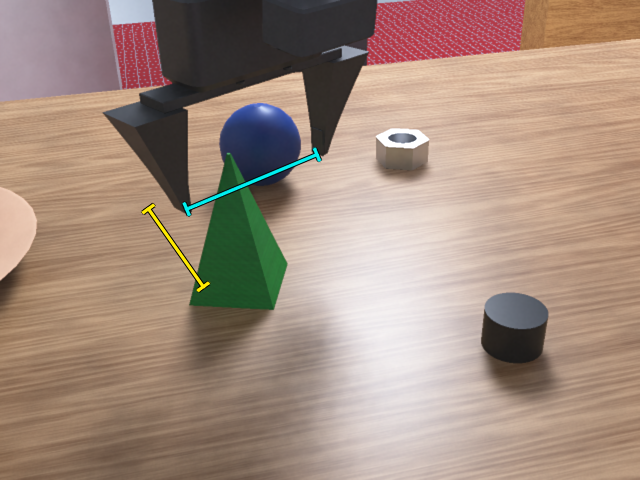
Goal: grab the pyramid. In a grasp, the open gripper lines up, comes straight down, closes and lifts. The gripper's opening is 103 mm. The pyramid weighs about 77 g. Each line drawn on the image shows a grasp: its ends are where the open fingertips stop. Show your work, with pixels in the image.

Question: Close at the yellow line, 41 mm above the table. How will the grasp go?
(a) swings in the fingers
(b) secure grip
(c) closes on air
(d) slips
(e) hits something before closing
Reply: Open fingertips: (148, 208) and (203, 286)
Way in: clear.
Between the pads: nothing. They close 14 mm to the side of it.
Answer: c
